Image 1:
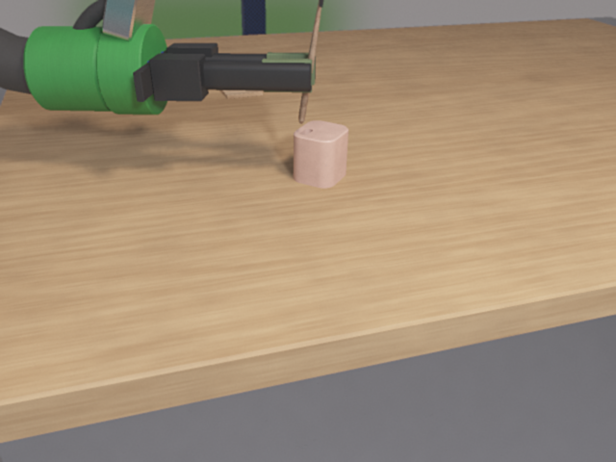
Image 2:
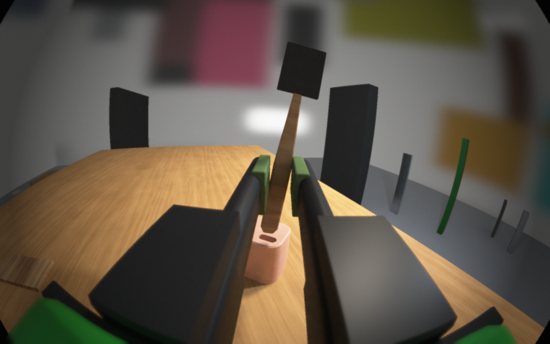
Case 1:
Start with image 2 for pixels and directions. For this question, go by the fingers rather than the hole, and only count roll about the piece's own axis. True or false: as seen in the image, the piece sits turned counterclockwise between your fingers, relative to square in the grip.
True

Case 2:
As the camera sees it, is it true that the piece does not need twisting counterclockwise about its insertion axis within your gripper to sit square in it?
Yes

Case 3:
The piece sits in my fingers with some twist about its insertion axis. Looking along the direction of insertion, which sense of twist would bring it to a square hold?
Clockwise

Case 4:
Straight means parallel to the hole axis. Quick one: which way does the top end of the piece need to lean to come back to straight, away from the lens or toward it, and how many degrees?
Toward the lens, 8.2°

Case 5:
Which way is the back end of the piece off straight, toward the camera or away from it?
Away from the camera, by 8.2°.

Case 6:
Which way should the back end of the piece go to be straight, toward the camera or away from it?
Toward the camera, by 8.2°.

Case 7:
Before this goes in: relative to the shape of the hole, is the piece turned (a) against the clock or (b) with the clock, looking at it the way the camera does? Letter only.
a

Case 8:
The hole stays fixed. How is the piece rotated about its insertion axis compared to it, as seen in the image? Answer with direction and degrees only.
counterclockwise 28.5 degrees

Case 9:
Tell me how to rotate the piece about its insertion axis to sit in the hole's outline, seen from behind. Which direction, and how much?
Clockwise, 28.5 degrees

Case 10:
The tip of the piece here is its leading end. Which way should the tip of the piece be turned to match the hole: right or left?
Right

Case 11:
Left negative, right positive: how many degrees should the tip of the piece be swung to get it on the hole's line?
7.6°

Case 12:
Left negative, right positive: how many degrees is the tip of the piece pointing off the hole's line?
-7.6°

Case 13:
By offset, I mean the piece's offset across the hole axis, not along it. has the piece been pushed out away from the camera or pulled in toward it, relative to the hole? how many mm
pulled in toward the camera, 4.7 mm

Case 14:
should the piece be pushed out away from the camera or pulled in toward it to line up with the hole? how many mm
pushed out away from the camera, 4.7 mm
